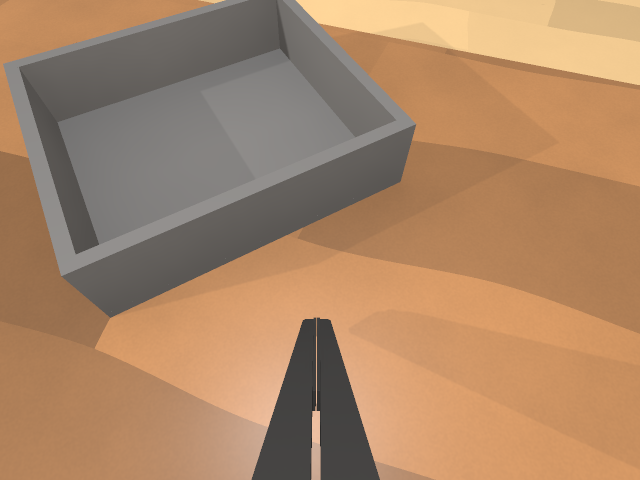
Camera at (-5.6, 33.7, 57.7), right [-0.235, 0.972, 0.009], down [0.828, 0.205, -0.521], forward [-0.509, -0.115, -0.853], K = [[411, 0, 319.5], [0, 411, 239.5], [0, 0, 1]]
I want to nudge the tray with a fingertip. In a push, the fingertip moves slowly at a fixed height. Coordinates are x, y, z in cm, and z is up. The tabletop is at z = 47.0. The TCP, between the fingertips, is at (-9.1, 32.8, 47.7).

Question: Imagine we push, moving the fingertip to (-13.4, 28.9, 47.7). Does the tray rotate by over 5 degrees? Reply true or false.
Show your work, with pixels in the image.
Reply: The push goes from (316, 326) to (229, 171).
In the image, it goes mostly up.
The center of mass is at (211, 134).
The push's line passes through the center of mass.
Pushing up, through the center of mass, slides it with almost no turn.
Answer: false

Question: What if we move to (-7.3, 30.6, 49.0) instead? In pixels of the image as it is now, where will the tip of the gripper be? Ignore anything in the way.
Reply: (194, 360)
